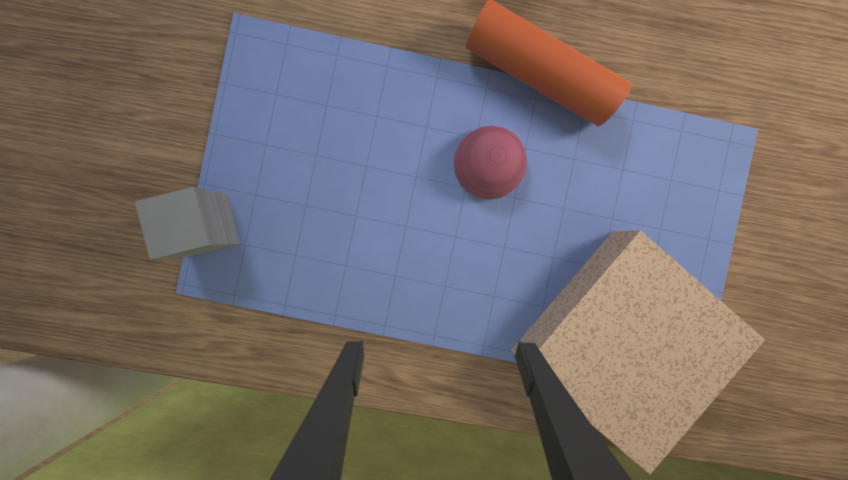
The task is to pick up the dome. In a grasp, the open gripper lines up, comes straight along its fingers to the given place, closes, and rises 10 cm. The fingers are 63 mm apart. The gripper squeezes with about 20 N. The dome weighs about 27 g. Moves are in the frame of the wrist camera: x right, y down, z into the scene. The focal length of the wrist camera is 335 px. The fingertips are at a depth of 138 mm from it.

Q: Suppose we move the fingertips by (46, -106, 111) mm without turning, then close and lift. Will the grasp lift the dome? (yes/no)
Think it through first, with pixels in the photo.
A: Open fingertips: (452, 156) and (536, 158)
Their height above the table: 11 mm
Way in: clear.
The fingers overlap it by 19 mm from their tips.
Width at the pads: 51 mm
Once gripped, the pads press on it about 25° from head-on.
Weight: about 27 g
Center of mass: (492, 160)
The pads can hold that.
Answer: yes
